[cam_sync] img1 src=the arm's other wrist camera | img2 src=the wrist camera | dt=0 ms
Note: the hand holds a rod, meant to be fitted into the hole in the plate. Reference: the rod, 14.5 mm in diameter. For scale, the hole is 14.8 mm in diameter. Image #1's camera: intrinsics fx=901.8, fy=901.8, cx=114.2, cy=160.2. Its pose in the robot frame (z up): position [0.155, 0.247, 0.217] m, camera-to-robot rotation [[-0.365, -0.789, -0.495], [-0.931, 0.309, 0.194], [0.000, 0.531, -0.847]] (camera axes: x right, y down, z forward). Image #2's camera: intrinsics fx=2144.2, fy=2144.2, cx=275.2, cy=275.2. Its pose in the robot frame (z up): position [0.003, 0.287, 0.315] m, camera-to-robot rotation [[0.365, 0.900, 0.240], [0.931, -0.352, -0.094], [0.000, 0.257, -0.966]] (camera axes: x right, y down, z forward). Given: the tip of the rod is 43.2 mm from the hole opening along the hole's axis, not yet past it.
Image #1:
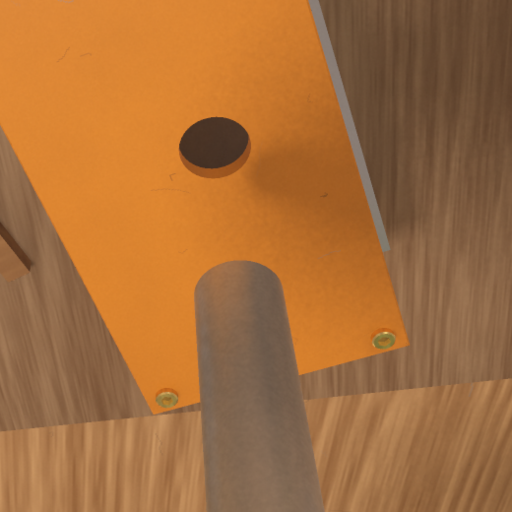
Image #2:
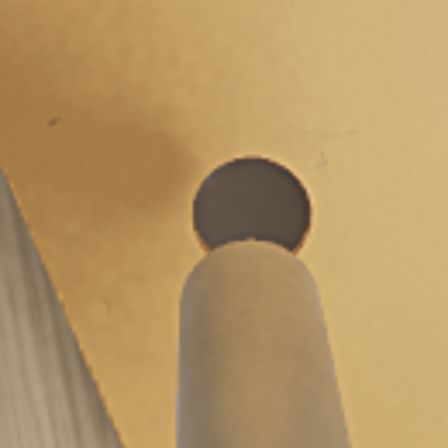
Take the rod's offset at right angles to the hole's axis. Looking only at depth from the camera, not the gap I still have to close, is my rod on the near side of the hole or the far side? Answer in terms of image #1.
It's on the far side.
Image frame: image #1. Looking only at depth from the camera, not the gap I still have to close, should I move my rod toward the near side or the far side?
Toward the near side.
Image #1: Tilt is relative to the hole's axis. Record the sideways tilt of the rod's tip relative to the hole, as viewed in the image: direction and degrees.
Right, 2°
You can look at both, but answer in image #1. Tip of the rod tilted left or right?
Right
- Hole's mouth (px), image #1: (214, 148)
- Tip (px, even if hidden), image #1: (237, 288)
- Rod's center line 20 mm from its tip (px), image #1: (248, 378)
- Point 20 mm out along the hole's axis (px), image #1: (225, 204)
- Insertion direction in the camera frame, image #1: [0.00, -0.53, 0.85]
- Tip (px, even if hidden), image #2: (249, 304)
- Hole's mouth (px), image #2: (251, 215)
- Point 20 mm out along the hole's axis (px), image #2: (249, 256)
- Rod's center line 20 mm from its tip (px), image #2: (254, 362)
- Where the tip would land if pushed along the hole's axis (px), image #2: (253, 209)
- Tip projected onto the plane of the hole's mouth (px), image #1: (213, 151)
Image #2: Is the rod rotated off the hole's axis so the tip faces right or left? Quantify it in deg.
2 degrees left
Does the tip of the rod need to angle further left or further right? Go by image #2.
Further right
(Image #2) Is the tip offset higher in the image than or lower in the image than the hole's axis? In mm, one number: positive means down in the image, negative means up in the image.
-1
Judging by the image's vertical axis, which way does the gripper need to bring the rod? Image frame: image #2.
Down
